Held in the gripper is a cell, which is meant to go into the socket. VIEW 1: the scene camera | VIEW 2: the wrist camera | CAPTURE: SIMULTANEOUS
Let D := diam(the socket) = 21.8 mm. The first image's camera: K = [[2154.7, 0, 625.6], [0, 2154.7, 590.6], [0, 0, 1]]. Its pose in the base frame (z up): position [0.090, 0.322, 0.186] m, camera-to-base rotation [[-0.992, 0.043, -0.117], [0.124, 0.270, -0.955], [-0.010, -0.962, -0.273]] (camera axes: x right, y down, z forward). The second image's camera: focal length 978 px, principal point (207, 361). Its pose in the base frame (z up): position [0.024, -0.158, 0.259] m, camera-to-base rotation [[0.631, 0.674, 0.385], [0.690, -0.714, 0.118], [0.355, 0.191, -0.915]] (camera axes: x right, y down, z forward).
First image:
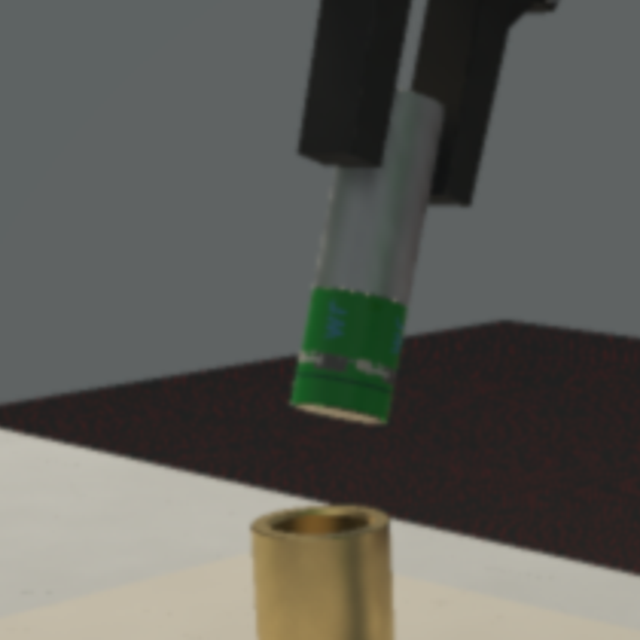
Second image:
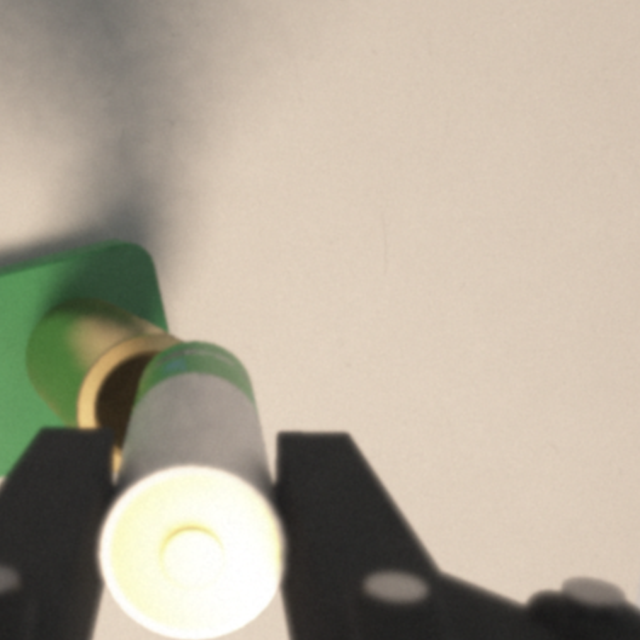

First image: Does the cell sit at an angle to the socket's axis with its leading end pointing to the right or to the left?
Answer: Left
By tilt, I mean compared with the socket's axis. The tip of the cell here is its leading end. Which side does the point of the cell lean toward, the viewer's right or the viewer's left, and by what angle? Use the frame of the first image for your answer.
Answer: The viewer's left, 13.2°
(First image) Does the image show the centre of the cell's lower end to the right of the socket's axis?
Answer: Yes
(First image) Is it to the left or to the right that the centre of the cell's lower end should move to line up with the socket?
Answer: Left
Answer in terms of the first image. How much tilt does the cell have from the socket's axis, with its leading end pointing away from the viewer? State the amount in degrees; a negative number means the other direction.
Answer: -15.7
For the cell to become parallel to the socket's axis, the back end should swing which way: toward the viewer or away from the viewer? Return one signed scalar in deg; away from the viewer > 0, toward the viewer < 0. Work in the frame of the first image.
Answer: -15.7
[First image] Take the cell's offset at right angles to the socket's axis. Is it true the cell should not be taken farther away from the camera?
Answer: No
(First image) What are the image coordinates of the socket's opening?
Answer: (320, 521)
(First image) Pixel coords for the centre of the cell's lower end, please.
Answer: (338, 413)
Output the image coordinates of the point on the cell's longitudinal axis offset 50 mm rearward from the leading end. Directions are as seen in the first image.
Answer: (381, 188)
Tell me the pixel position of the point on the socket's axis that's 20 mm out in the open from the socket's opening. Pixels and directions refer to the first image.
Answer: (316, 433)
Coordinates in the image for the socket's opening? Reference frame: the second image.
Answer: (149, 407)
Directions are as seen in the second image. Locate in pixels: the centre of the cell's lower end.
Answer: (195, 396)
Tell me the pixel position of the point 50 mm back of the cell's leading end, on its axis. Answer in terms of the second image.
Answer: (194, 492)
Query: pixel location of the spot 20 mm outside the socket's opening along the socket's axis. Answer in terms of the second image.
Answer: (181, 431)
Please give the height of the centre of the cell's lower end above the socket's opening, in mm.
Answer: 25.3 mm
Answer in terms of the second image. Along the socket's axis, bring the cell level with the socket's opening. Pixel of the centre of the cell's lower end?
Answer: (153, 369)
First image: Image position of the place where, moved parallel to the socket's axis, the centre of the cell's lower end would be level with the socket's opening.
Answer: (344, 526)
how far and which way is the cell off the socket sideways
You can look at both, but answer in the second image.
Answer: 0.9 mm right
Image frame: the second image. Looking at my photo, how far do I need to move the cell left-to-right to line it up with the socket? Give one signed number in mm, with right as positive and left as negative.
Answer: -0.9 mm
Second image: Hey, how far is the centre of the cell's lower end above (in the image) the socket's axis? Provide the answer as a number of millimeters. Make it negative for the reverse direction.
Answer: 8.0
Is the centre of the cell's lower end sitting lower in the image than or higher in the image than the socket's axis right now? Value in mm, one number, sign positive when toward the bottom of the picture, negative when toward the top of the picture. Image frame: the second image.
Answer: -8.0
